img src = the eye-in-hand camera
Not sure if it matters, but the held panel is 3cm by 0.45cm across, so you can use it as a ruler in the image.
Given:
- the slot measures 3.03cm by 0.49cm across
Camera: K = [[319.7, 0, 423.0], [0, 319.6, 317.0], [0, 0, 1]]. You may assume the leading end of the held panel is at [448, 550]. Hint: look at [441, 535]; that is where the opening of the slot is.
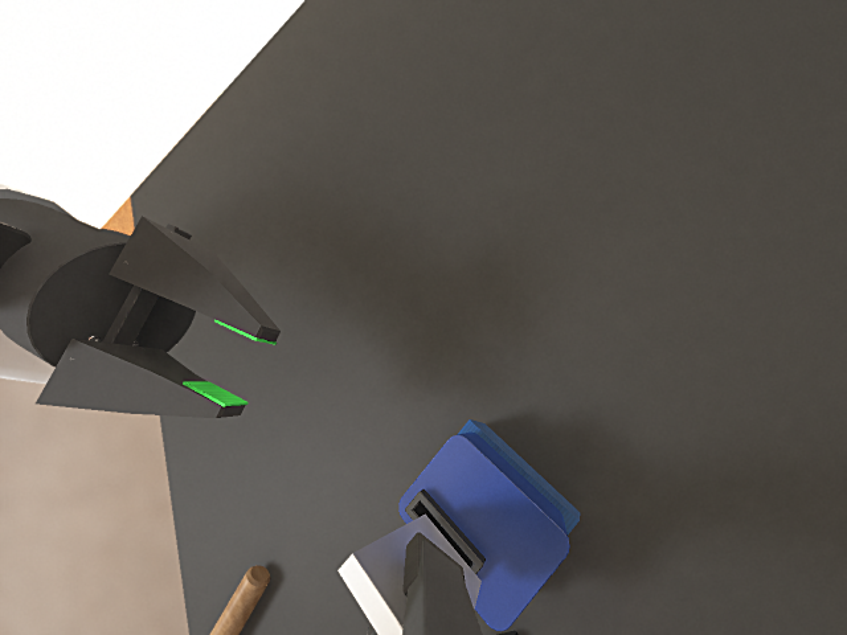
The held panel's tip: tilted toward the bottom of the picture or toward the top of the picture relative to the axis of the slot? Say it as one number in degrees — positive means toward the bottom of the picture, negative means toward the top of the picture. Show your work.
Tip at [448, 550]
50 mm back along its center line: [414, 594]
If it were straight, that would be at [396, 625]
The difference has a component of 33.0 px toward the top of the picture
At about 4.83 px/mm, that's 33.0 / 4.83 = 6.8 mm
Its rear end leans asin(6.8 / 50) = 8° that way, so its tip points toward the bottom of the picture
=> 8
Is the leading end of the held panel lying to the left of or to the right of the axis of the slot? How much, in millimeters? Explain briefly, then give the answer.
Tip at [448, 550], slot at [441, 535]
Gap along the axis ≈ 6.0 mm
Pushed straight in, it lands at [452, 545]
Its miss has a component of 10.3 px to the right
Scale that way ≈ 2.36 px/mm
Offset = 10.3 / 2.36 = 4.4 mm
=> Right, 4.4 mm
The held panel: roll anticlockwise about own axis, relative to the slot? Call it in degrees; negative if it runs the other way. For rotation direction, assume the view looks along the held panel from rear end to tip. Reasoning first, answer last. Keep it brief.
Across its tip, its midline runs from [421, 518] to [477, 586]
Matched to the slot, that would run from [421, 518] to [477, 586]
So it's rolled about 0°
=> 0
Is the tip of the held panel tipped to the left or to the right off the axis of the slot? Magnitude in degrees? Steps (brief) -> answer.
Tip at [448, 550]
50 mm back along its center line: [414, 594]
If it were straight, that would be at [396, 625]
The difference has a component of 17.5 px to the right
At about 3.72 px/mm, that's 17.5 / 3.72 = 4.7 mm
Its rear end leans asin(4.7 / 50) = 5° that way, so its tip points to the left
=> Left, 5°
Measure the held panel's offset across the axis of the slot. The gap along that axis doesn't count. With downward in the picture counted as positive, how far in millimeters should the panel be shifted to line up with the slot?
-2.7 mm
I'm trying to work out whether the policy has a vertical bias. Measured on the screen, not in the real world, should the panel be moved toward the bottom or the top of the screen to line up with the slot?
Top
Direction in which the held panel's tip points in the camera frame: [0.24, 0.41, 0.88]
